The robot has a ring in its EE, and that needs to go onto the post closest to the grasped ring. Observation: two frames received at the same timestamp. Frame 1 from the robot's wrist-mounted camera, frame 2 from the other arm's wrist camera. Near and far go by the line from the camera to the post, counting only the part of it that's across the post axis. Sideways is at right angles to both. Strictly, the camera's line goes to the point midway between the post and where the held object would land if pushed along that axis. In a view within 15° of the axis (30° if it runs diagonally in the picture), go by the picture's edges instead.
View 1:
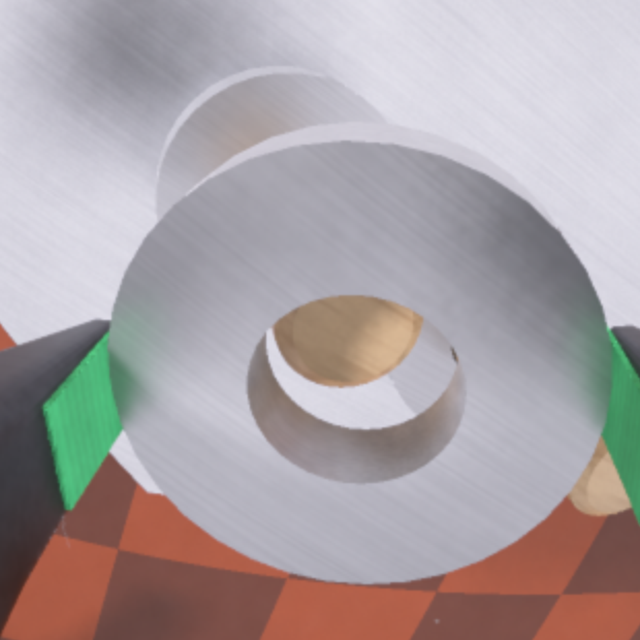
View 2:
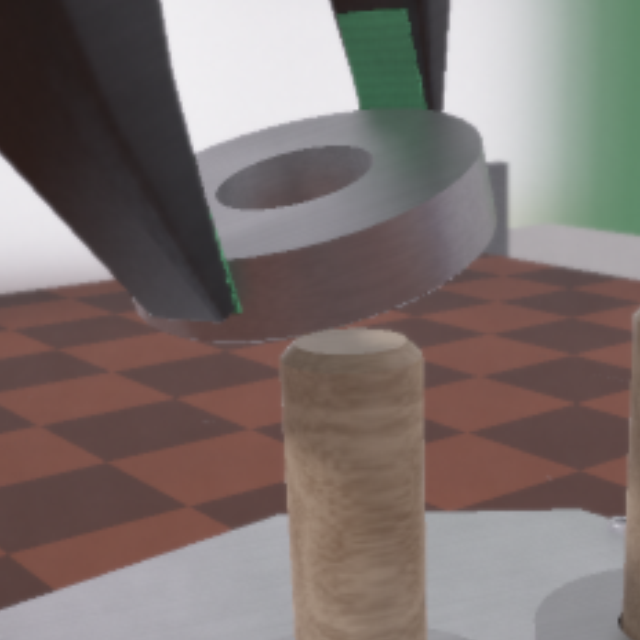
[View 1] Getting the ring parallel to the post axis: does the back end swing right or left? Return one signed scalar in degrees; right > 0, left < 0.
15

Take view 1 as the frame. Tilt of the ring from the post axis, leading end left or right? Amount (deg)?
15° right

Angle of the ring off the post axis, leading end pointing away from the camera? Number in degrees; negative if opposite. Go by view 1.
10

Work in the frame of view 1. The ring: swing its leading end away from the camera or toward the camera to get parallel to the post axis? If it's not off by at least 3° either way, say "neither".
Toward

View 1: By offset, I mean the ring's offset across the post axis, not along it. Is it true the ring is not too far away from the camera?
Yes
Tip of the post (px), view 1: (354, 328)
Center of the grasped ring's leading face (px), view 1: (362, 347)
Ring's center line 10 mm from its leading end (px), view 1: (355, 392)
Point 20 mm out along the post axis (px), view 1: (403, 414)
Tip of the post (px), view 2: (350, 341)
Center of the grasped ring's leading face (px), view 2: (315, 252)
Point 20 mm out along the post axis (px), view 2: (345, 187)
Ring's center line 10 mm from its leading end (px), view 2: (295, 180)
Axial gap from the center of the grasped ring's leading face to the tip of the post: 11.7 mm
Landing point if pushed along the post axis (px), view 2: (319, 341)
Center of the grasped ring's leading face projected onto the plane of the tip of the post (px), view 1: (337, 302)
